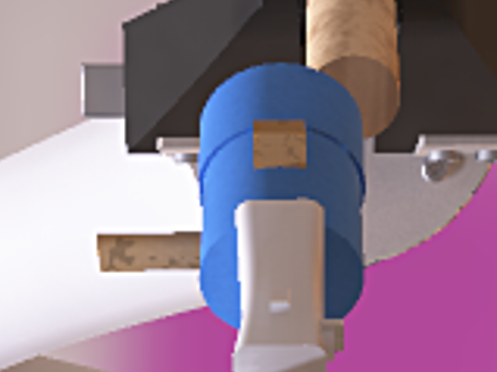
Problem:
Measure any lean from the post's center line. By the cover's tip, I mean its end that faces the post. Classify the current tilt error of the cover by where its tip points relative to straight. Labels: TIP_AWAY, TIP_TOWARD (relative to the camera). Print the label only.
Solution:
TIP_TOWARD
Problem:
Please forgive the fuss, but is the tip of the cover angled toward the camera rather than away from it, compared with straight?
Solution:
Yes
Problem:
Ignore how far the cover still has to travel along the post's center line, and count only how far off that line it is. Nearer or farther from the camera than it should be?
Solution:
farther
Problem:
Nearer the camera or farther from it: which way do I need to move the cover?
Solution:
Nearer the camera.
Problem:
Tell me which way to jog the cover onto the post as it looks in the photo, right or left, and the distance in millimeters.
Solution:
Right, 7.3 millimeters
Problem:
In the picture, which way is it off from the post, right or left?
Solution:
left
